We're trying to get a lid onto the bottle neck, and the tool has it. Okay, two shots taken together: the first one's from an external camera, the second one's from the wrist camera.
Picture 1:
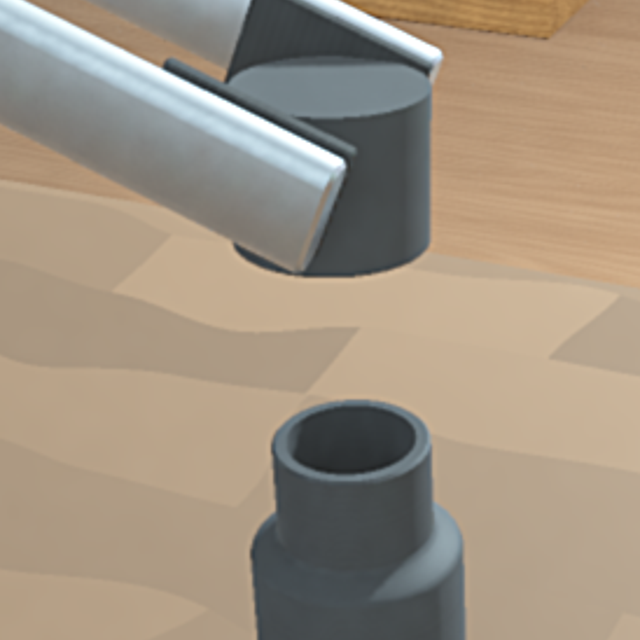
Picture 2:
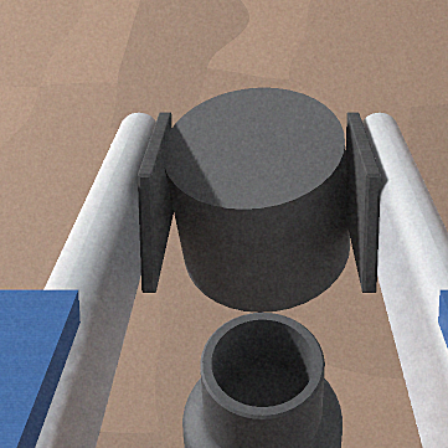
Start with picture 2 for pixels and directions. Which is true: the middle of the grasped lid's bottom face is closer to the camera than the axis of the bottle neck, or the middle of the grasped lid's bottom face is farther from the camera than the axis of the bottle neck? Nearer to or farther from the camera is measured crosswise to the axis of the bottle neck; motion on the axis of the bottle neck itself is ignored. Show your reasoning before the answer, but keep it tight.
Picture 2: lower end at (266, 246), bottle neck at (262, 361)
Picture 1: lower end at (331, 240), bottle neck at (350, 439)
Let g be the gap along the axis, d the offset away from picture 2's camera, and s the offset to the right in picture 2
s ≈ 0.9 mm
In picture 2 it looks 22.2 mm out along the axis: 0.58 g + 0.81 d = 22.2
In picture 1 it looks 33.5 mm out along the axis: 0.85 g - 0.21 d - 0.49 s = 33.5
Solving: g = 39.7 mm, d = -1.0 mm
=> Closer
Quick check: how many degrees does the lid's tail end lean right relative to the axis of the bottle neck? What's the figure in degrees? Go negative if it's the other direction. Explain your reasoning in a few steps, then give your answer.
Lower end at (266, 246)
20 mm back along its center line: (257, 173)
If it were straight, that would be at (267, 173)
The difference has a component of 9.8 px left
At about 5.31 px/mm, that's 9.8 / 5.31 = 1.8 mm
Its tail end leans asin(1.8 / 20) = 5° that way, so its lower end points right
=> -5
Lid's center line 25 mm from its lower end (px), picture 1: (330, 99)
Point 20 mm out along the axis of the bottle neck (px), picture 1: (345, 341)
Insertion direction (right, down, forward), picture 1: [0.03, 0.89, 0.46]
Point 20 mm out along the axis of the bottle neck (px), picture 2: (262, 305)
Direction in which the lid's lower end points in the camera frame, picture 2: [0.10, 0.80, 0.60]
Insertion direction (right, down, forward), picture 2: [0.00, 0.80, 0.60]
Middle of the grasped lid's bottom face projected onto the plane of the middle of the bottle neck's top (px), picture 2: (266, 365)
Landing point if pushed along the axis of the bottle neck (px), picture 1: (343, 440)
